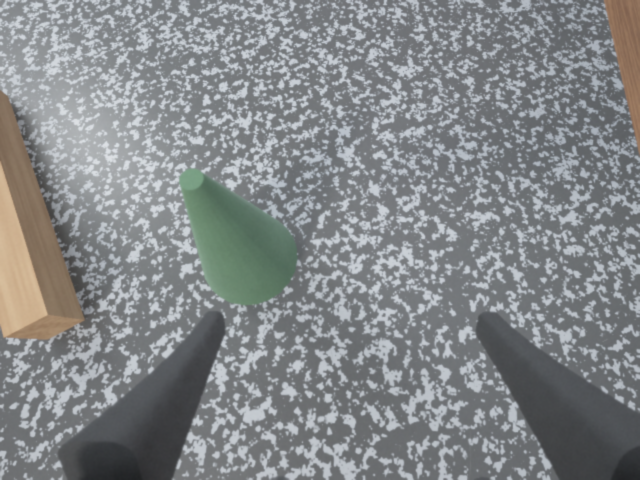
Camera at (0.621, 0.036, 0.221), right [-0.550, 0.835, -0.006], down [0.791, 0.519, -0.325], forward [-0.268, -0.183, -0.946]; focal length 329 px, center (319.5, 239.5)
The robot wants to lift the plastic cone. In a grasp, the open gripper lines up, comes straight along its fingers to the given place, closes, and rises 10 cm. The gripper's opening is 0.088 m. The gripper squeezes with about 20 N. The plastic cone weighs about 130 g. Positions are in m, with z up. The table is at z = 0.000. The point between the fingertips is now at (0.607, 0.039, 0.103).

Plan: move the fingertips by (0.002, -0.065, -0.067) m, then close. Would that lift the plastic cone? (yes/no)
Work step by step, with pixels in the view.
Open fingertips: (168, 272) and (320, 272)
Their height above the table: 0.036 m
Way in: clear.
The fingers overlap it by 0.009 m from their tips.
They only catch its edge, so the first finger pushes it aside.
Answer: no
